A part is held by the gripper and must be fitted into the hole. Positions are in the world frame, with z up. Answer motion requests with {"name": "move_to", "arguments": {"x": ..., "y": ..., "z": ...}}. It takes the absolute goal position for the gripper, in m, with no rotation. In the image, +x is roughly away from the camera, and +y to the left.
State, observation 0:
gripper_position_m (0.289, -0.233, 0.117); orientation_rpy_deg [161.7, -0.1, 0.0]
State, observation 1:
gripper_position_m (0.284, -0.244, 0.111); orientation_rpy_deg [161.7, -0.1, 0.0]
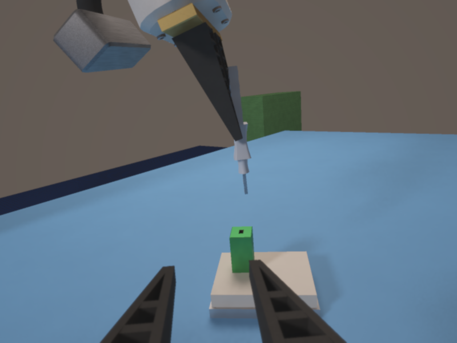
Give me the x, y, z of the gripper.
(0.284, -0.244, 0.111)
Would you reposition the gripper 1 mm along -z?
{"name": "move_to", "arguments": {"x": 0.284, "y": -0.244, "z": 0.110}}
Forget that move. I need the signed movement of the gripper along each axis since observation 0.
(-0.005, -0.011, -0.006)
